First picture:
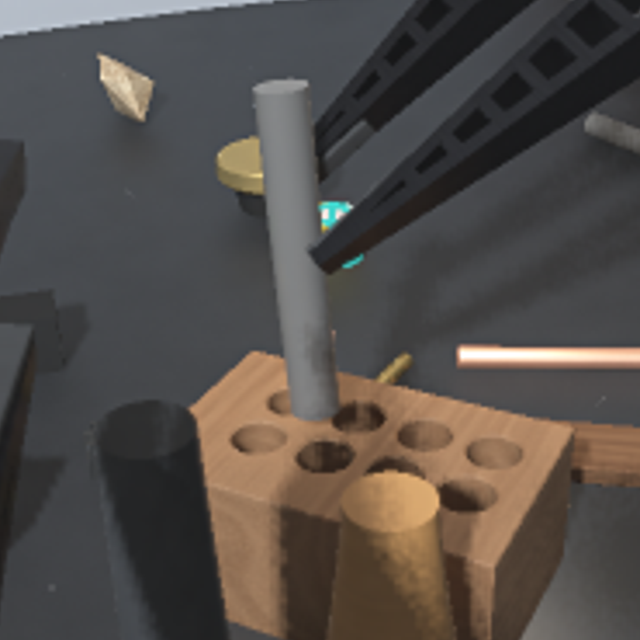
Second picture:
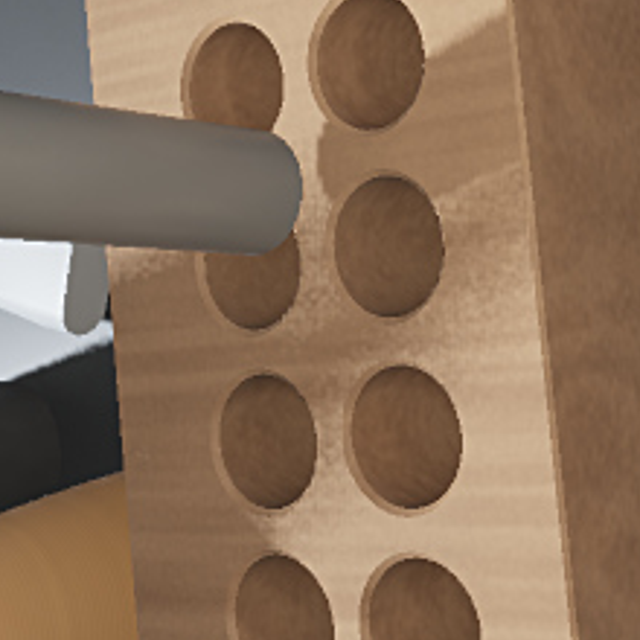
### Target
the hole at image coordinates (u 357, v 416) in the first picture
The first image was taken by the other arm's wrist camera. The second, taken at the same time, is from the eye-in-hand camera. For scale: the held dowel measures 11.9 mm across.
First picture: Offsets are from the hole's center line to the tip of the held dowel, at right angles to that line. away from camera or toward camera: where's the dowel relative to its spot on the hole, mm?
toward camera, 5.6 mm

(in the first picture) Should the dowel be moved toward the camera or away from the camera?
away from the camera

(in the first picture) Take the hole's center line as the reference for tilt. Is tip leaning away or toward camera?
toward

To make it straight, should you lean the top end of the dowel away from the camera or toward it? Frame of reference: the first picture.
toward

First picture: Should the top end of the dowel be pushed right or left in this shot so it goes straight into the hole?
Right.

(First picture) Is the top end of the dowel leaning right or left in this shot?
Left.
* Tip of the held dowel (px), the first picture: [315, 408]
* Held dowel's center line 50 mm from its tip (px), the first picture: [293, 209]
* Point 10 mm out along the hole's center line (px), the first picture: [357, 381]
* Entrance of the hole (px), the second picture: [382, 246]
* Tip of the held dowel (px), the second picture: [255, 192]
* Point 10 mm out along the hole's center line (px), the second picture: [311, 251]
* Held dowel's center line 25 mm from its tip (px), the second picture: [48, 170]
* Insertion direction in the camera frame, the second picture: [0.61, 0.01, 0.79]
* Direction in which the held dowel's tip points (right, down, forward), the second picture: [0.60, 0.10, 0.80]
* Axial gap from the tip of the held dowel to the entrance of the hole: 6.4 mm
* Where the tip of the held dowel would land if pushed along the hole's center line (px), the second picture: [301, 191]
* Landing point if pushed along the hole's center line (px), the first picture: [316, 430]

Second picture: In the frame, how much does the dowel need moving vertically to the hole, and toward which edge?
5.6 mm, toward the bottom edge

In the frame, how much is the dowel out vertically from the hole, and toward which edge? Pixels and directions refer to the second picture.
5.6 mm, toward the top edge
